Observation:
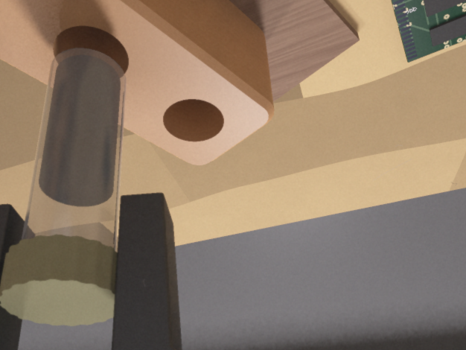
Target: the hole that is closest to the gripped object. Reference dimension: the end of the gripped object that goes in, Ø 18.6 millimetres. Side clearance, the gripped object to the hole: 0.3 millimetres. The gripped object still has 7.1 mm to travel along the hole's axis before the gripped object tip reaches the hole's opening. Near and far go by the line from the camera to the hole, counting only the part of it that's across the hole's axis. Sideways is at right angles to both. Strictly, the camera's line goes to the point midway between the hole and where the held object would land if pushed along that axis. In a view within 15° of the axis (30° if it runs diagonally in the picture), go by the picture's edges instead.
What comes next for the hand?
It's lined up and straight, so push it straight in.

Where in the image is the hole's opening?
[91, 56]

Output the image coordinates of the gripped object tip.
[89, 75]

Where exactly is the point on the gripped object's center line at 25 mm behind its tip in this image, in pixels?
[80, 150]

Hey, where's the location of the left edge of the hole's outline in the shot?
[53, 47]

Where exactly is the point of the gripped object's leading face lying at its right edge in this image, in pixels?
[122, 82]

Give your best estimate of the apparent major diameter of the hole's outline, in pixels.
78

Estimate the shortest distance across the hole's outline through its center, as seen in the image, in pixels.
55

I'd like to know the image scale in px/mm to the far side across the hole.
2.9

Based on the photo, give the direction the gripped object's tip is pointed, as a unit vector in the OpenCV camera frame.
[-0.10, -0.87, 0.48]

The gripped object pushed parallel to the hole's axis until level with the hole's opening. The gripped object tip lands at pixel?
[91, 56]

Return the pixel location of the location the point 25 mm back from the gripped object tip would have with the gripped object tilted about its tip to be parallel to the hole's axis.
[80, 150]
